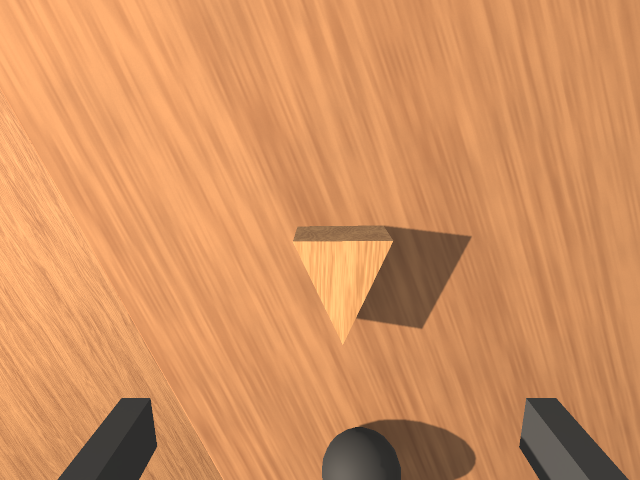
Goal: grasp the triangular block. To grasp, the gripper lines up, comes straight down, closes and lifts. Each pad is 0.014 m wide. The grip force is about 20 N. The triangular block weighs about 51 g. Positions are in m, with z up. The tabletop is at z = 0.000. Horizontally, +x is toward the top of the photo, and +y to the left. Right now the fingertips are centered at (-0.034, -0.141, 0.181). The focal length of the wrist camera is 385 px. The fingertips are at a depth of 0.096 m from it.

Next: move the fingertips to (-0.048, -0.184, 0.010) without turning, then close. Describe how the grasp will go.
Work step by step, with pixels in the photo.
Open fingertips: (326, 262) and (459, 261)
Their height above the table: 0.010 m
Way in: a finger hits the triangular block at (325, 268).
Answer: A finger hits the triangular block on the way in.
